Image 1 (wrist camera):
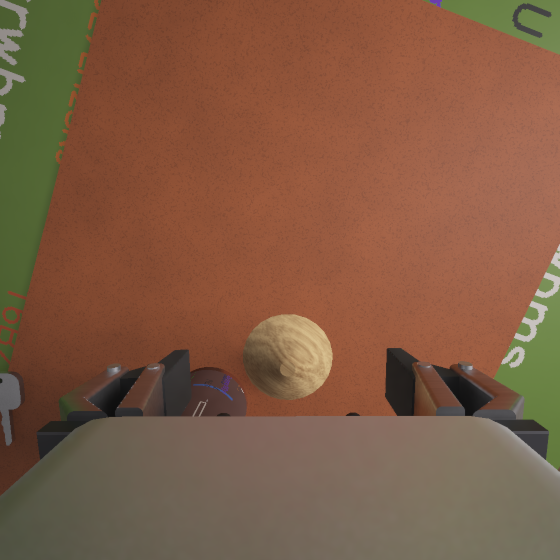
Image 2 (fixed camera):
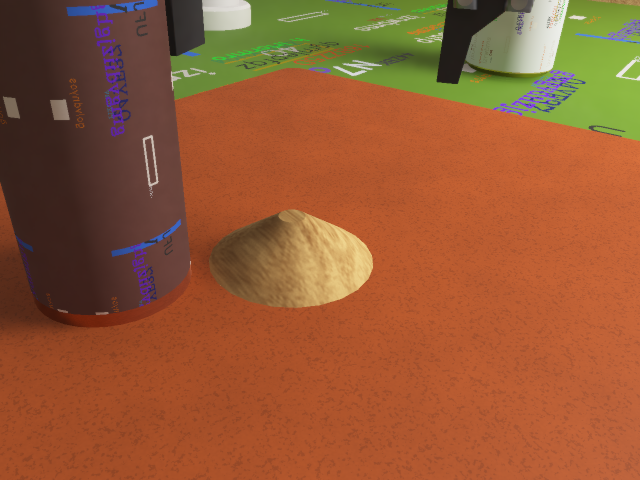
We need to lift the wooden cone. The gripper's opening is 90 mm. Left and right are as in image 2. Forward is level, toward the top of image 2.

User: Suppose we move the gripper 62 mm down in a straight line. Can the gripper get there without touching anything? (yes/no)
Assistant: yes
